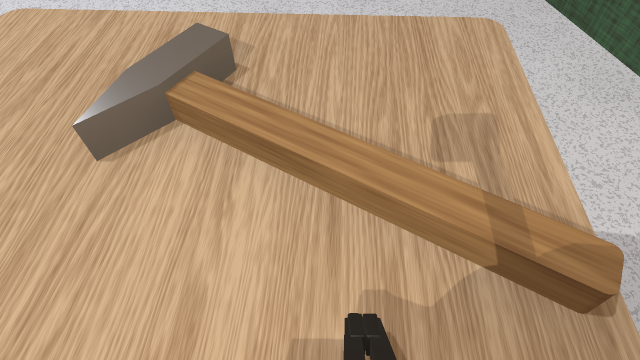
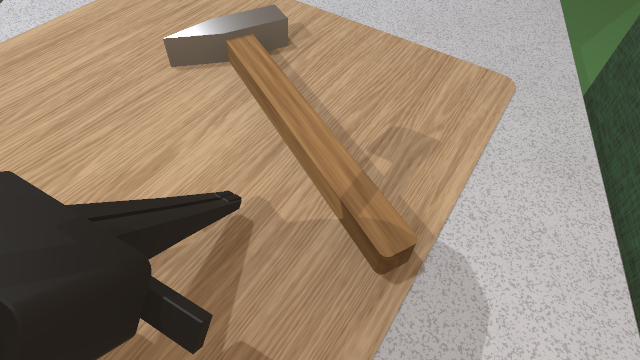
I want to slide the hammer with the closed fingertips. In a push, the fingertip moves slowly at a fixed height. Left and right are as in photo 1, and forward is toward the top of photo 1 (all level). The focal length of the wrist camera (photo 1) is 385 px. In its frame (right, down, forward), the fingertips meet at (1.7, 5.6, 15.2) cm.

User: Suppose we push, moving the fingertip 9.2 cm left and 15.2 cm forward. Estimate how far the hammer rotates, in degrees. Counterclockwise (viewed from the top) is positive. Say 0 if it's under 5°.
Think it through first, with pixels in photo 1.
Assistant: The push goes from (361, 322) to (203, 83).
In photo 1, it goes mostly up.
The center of mass is at (190, 90).
The push's line passes right of the center of mass.
Pushing up, right of the center of mass, turns it counterclockwise.
Answer: 31
